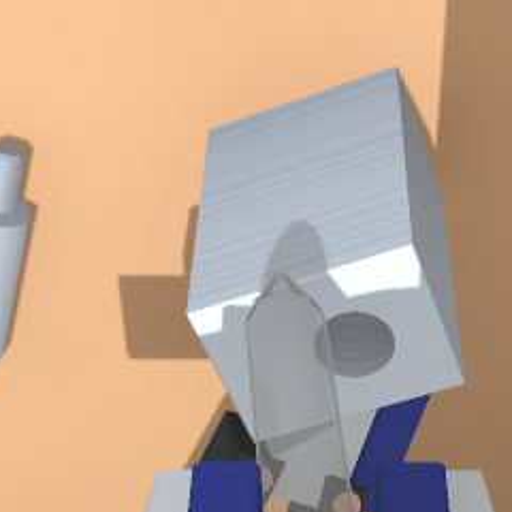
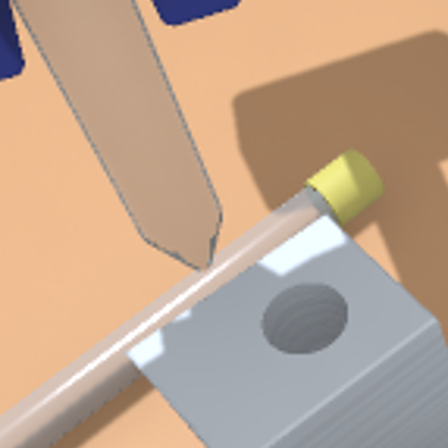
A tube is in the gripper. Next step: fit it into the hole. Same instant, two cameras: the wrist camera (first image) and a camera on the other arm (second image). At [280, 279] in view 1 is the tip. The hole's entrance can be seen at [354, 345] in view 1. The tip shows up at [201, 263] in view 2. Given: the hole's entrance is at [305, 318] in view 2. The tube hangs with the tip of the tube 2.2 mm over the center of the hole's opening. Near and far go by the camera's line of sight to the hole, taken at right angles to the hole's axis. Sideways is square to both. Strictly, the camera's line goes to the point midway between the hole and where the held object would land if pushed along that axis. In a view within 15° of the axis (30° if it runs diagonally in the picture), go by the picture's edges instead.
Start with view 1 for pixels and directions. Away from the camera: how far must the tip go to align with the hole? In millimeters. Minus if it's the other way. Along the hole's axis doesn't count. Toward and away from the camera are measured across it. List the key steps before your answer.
View 1: tip at [280, 279], hole at [354, 345]
View 2: tip at [201, 263], hole at [305, 318]
Let g be the gap along the axis, d the offset away from view 1's camera, and s the offset to the right in view 1
s ≈ -9.6 mm
In view 1 it looks -8.5 mm out along the axis: 0.6 g + 0.8 d + 0.03 s = -8.5
In view 2 it looks 11.3 mm out along the axis: 0.64 g - 0.76 d - 0.09 s = 11.3
Solving: g = 2.2 mm, d = -11.9 mm
Final answer: 11.9

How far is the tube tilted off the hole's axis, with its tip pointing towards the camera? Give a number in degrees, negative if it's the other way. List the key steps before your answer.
Tip at [280, 279]
30 mm back along its center line: [300, 447]
If it were straight, that would be at [274, 433]
The difference has a component of 15.1 px farther from the camera
At about 6.85 px/mm, that's 15.1 / 6.85 = 2.2 mm
Its tail end leans asin(2.2 / 30) = 4° that way, so its tip points closer to the camera
Final answer: 4

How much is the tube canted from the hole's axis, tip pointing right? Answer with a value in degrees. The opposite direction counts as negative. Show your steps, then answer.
Tip at [280, 279]
30 mm back along its center line: [300, 447]
If it were straight, that would be at [274, 433]
The difference has a component of 25.4 px right
At about 9.01 px/mm, that's 25.4 / 9.01 = 2.8 mm
Its tail end leans asin(2.8 / 30) = 5° that way, so its tip points left
Final answer: -5
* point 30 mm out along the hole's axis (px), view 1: [359, 498]
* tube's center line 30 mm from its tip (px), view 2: [112, 78]
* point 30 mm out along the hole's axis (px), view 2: [209, 137]
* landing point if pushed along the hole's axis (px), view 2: [208, 274]
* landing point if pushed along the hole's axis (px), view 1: [280, 270]
